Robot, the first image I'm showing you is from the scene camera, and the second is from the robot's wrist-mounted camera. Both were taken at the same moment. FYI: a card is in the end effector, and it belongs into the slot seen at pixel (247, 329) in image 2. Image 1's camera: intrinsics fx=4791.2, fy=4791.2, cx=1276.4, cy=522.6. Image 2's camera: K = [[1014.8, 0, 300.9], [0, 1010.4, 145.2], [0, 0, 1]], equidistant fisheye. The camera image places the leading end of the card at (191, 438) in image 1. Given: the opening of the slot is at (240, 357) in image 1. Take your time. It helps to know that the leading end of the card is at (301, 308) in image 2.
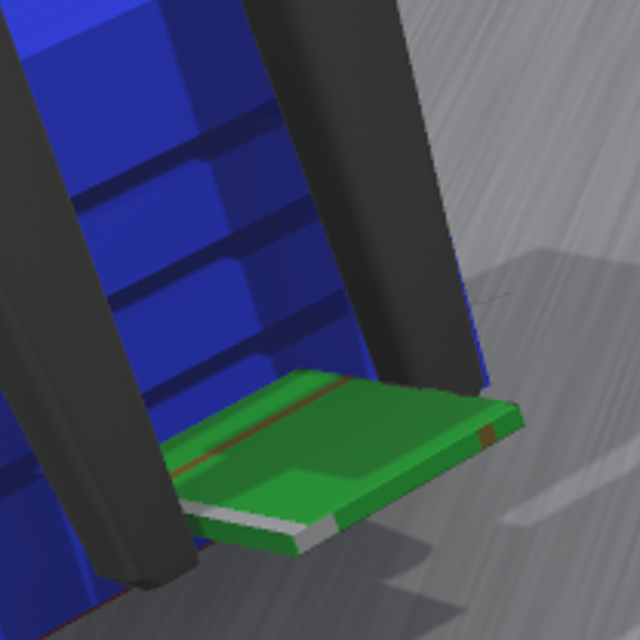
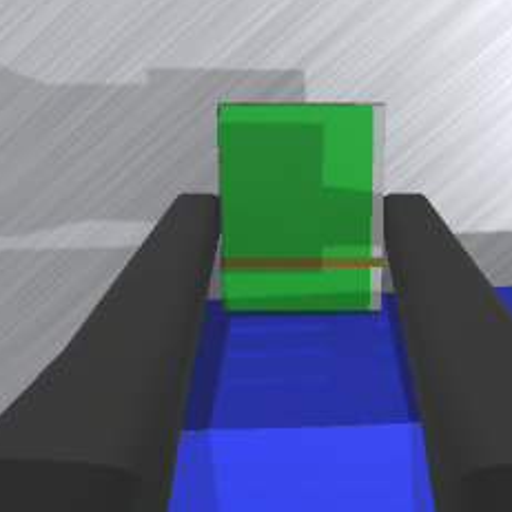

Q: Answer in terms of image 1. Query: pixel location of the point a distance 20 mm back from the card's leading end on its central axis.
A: (325, 463)

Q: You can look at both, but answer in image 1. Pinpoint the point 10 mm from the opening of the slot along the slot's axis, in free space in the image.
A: (313, 372)

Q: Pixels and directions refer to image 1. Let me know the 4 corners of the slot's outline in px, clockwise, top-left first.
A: (125, 402), (343, 287), (350, 313), (133, 428)

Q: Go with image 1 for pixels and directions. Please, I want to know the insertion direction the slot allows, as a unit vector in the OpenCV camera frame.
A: [-0.76, -0.15, 0.63]

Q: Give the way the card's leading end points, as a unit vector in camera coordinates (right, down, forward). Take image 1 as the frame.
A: [-0.71, -0.11, 0.69]

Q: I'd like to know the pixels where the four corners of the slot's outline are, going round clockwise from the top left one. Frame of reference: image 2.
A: (168, 328), (328, 324), (328, 330), (165, 335)

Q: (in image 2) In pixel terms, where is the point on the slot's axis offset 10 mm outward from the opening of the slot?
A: (242, 267)

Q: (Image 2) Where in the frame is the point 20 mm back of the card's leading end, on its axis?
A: (301, 183)

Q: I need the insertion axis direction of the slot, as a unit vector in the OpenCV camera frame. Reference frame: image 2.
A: [0.05, 0.98, 0.20]

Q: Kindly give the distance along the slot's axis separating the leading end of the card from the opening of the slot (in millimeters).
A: 1.7

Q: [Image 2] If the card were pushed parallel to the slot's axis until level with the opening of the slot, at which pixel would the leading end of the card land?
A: (302, 318)

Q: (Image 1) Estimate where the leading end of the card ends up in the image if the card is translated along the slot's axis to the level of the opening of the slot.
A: (179, 436)

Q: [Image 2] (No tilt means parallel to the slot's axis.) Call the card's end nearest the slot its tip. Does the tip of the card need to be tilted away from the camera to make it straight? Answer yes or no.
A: no

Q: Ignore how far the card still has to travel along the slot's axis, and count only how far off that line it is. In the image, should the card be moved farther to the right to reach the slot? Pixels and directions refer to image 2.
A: No

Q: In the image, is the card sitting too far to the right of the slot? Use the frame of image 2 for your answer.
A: Yes

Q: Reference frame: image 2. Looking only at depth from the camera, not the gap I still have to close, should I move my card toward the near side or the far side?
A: Toward the near side.

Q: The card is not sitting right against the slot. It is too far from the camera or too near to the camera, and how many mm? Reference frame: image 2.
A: Too far from the camera, by 3.2 mm.

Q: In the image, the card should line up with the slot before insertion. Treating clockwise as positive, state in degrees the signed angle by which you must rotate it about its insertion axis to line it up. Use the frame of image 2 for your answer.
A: +2°

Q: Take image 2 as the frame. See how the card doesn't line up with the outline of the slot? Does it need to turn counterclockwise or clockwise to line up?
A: clockwise

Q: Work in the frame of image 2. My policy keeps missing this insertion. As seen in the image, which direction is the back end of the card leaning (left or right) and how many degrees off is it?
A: Right, 3 degrees

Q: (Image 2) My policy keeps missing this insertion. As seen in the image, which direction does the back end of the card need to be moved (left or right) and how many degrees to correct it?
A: Left, 3 degrees
